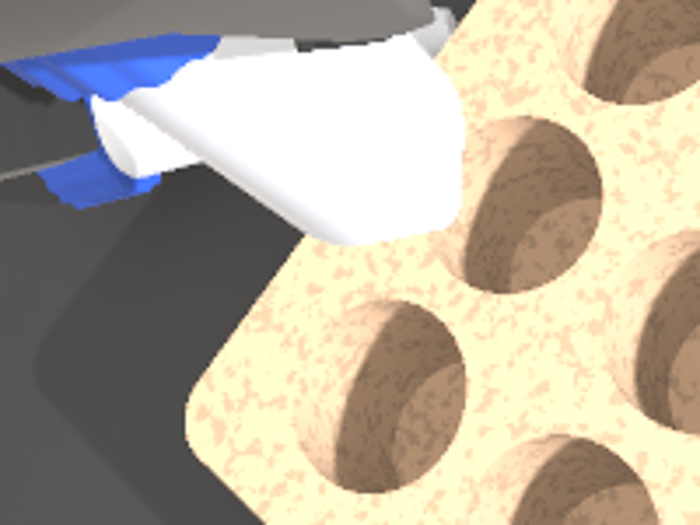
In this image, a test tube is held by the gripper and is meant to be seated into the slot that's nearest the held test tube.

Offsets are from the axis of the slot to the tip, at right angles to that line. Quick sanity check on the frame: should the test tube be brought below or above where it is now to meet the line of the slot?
Above
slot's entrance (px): [512, 202]
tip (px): [437, 207]
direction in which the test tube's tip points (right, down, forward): [0.41, 0.47, 0.78]
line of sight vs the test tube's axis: 30°
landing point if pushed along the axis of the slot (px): [517, 277]
